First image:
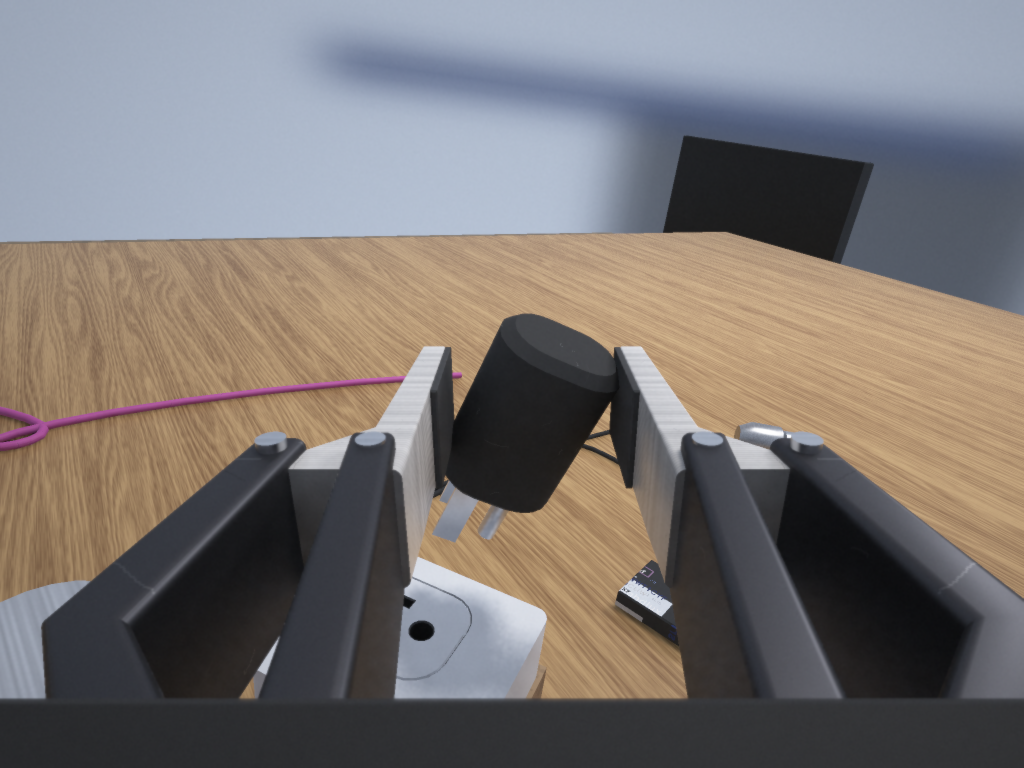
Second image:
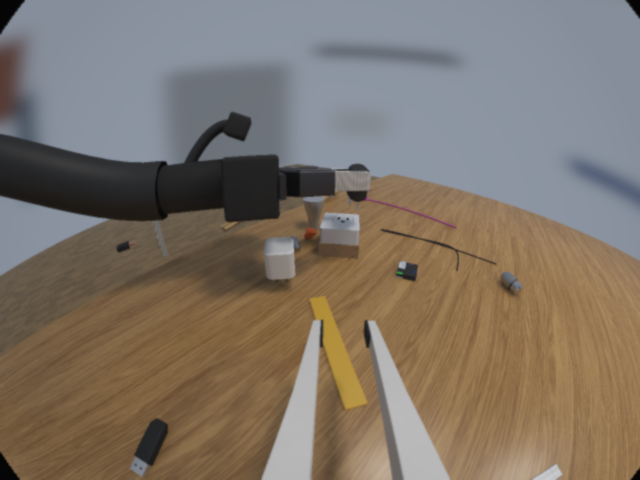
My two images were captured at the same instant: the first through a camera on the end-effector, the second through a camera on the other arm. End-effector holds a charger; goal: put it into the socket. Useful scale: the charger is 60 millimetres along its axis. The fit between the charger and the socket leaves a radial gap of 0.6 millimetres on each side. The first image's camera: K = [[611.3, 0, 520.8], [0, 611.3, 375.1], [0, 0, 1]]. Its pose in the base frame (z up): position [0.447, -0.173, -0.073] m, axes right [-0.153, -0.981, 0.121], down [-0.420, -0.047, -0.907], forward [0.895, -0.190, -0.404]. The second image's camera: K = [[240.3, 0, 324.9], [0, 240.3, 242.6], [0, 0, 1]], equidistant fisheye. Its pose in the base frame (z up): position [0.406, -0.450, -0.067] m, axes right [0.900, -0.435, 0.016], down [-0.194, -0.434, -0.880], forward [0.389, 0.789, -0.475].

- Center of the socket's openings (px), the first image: [402, 621]
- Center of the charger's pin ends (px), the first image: [464, 526]
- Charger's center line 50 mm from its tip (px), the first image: [546, 380]
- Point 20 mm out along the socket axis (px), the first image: [405, 562]
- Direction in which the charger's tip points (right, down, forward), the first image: [-0.42, 0.78, 0.46]
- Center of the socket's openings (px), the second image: [343, 219]
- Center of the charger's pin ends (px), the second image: [355, 206]
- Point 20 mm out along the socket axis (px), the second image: [343, 206]
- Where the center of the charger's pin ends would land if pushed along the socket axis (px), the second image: [354, 222]
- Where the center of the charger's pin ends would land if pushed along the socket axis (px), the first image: [457, 594]
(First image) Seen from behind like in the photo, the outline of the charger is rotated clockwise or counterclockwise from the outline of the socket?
counterclockwise
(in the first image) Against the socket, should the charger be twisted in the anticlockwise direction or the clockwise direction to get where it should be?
clockwise
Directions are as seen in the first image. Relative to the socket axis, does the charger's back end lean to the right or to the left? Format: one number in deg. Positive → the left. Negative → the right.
-17
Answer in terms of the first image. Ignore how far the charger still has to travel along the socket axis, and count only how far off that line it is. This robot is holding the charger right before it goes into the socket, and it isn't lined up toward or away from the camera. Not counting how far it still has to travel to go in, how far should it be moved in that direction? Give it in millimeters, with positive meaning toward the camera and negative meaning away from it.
+10.5 mm
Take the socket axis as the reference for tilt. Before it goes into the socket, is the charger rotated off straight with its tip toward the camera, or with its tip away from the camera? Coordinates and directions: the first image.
It's rotated with its tip away from the camera.
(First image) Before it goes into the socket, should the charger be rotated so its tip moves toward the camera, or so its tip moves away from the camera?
It should be rotated so its tip moves toward the camera.
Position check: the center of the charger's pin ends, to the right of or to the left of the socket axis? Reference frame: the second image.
Right
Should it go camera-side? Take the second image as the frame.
No.
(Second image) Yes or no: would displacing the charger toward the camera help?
No
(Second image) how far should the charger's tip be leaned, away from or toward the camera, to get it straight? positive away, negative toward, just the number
-19°
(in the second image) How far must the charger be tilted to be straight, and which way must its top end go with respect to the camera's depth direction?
19 degrees, top end away from the camera
